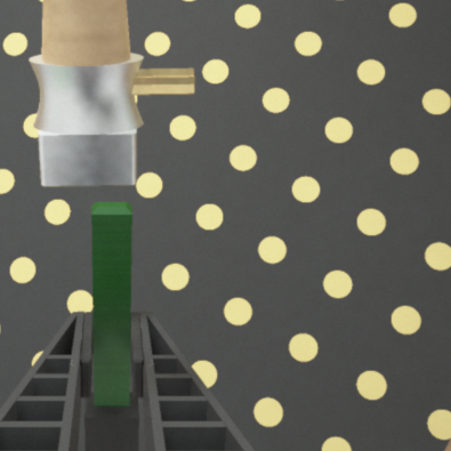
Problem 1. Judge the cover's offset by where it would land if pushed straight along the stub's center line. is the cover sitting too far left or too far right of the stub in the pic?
too far left

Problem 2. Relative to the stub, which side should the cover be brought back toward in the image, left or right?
Right

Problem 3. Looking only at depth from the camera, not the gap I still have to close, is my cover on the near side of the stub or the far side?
It's on the near side.

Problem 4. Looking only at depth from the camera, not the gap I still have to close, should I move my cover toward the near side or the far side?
Toward the far side.
